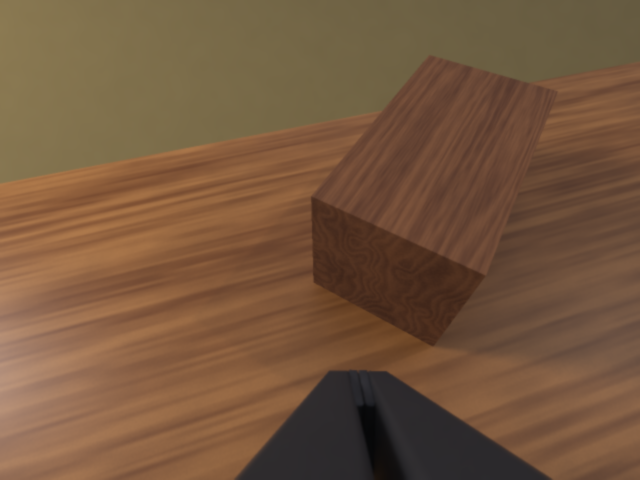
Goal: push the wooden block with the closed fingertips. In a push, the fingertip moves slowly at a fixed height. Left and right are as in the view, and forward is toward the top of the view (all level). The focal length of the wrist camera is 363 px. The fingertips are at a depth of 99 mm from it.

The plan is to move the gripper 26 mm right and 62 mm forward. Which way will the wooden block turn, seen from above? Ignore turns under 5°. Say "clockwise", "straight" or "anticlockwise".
straight

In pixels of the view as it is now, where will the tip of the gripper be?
(416, 222)

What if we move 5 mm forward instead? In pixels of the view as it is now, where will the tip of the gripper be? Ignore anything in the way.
(355, 379)
